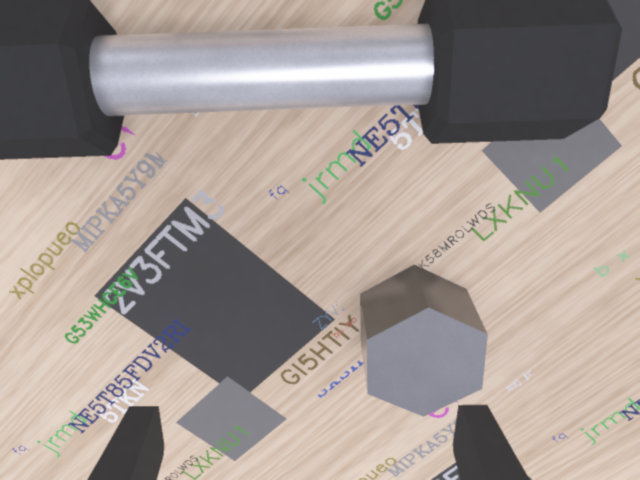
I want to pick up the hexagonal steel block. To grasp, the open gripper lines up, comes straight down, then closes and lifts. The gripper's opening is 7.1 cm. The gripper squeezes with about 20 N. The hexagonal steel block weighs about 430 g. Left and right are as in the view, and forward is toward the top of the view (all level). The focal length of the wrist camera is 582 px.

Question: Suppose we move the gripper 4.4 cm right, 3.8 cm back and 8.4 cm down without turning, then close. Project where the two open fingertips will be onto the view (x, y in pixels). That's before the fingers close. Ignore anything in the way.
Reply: (332, 344) and (509, 343)

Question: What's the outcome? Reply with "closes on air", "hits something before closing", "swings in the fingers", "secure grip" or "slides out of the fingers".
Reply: secure grip
